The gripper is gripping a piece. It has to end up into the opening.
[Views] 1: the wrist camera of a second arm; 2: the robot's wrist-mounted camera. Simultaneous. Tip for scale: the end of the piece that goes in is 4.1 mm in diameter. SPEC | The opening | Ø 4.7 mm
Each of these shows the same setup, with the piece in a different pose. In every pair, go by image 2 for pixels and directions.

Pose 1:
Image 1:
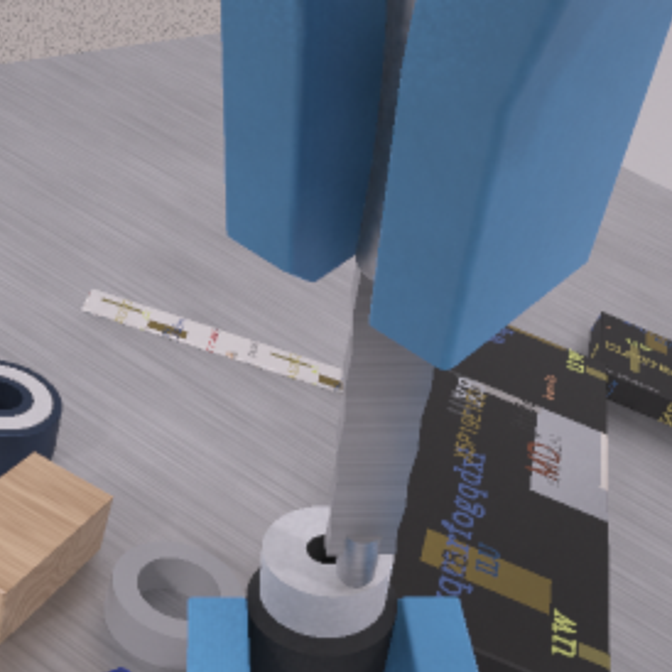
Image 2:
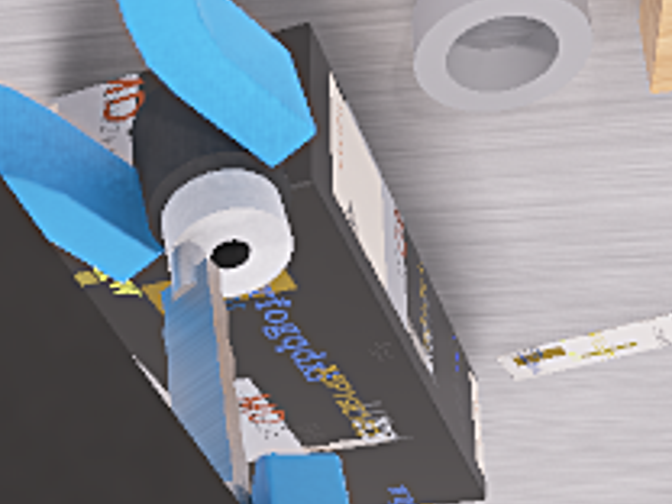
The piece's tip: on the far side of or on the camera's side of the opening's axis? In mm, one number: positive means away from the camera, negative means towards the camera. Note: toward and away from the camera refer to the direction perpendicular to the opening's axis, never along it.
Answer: -3.3
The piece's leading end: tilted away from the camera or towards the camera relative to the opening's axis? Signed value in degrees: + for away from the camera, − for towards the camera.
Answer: 10
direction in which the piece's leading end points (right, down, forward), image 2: [0.00, -0.69, 0.72]
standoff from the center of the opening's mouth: 1.2 mm

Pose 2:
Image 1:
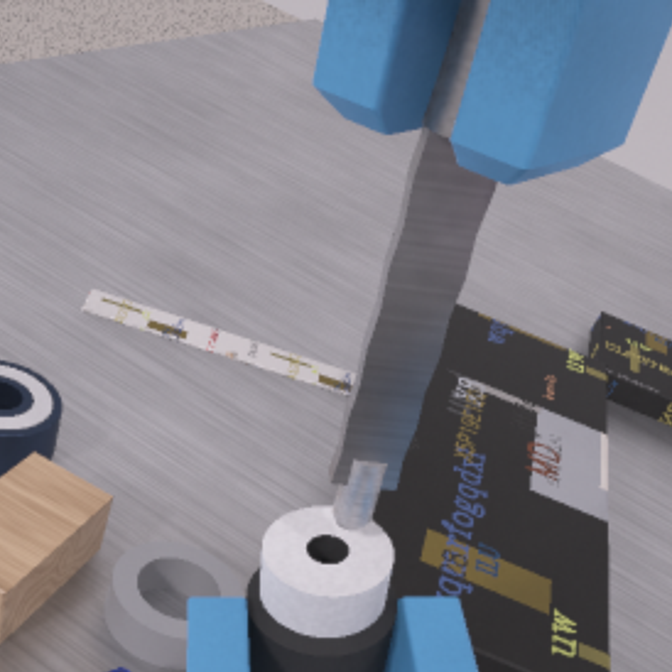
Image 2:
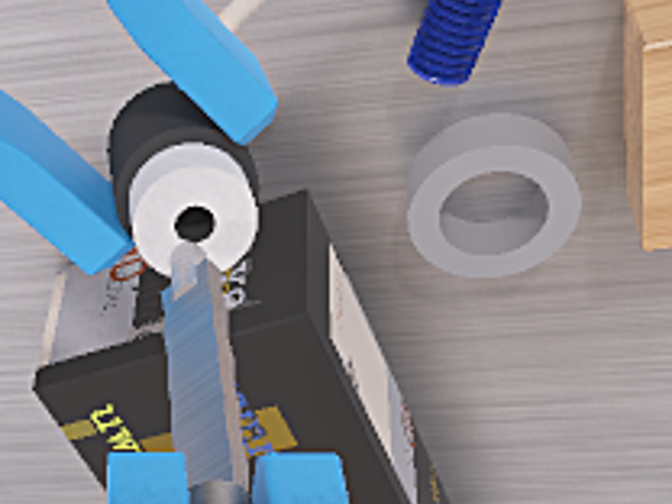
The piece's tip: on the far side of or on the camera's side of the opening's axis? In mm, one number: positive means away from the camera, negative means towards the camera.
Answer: 1.2
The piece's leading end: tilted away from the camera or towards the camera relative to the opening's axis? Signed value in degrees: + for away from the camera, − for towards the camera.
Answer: -7
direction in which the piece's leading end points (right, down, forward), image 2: [0.00, -0.69, 0.72]
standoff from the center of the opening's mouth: 3.8 mm

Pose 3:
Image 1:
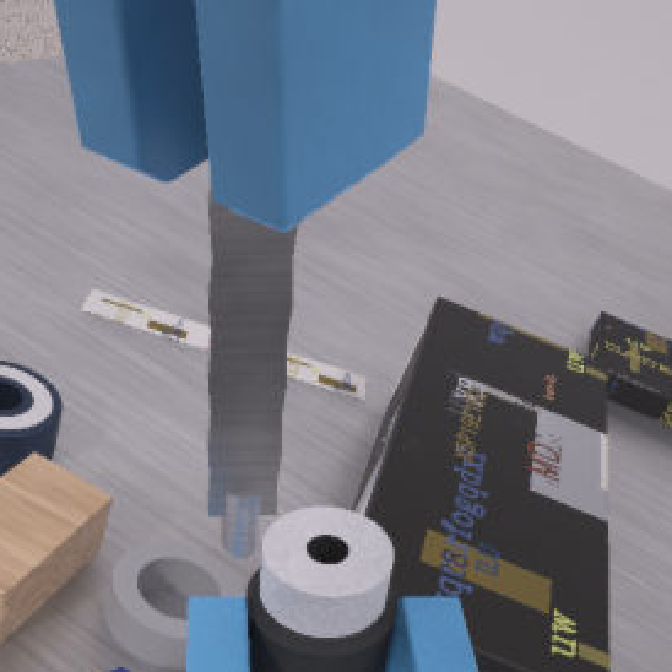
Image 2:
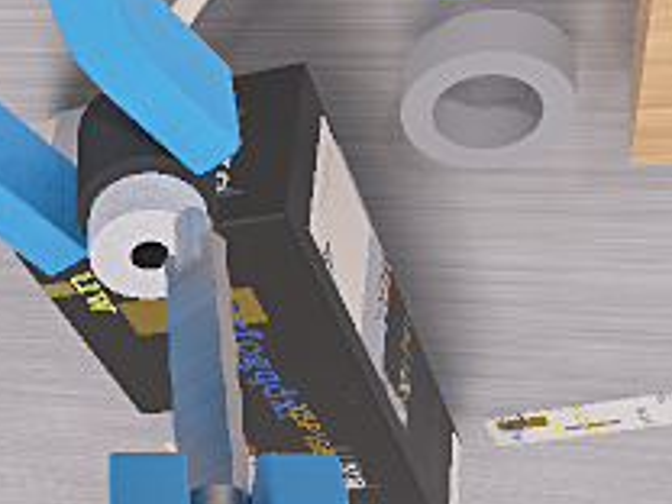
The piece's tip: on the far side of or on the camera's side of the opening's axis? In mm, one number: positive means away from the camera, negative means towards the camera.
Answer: -9.5
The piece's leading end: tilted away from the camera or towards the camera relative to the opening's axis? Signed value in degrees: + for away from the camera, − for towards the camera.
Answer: 0
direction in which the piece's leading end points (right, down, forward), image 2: [0.01, -0.78, 0.63]
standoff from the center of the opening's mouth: 4.5 mm

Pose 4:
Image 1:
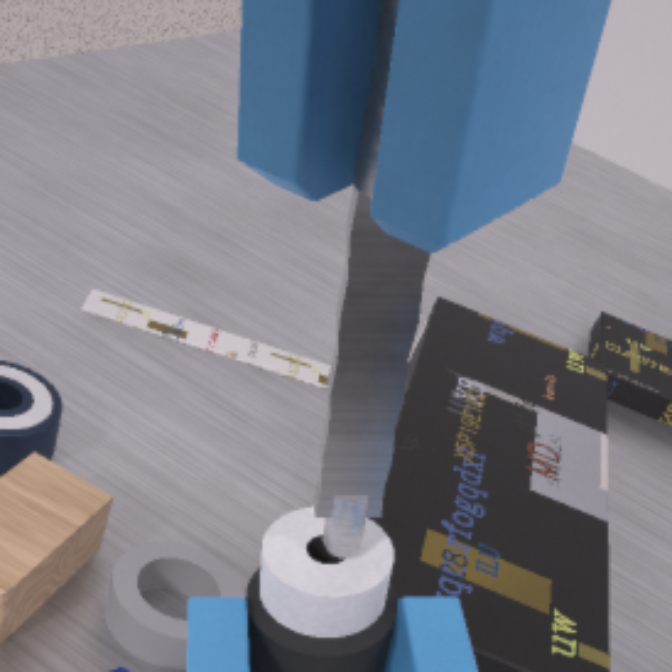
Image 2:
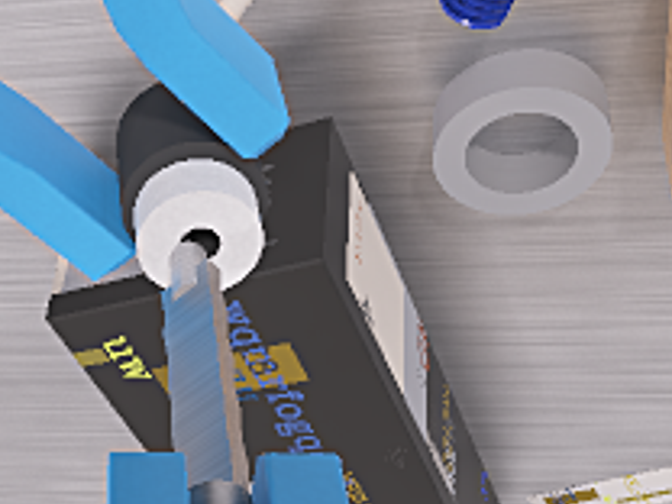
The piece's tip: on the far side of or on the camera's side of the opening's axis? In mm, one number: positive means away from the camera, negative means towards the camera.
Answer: 0.1
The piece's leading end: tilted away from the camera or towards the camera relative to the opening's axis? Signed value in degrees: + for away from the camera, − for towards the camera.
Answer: 0
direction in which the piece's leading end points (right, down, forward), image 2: [0.00, -0.69, 0.72]
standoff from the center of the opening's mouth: 1.0 mm
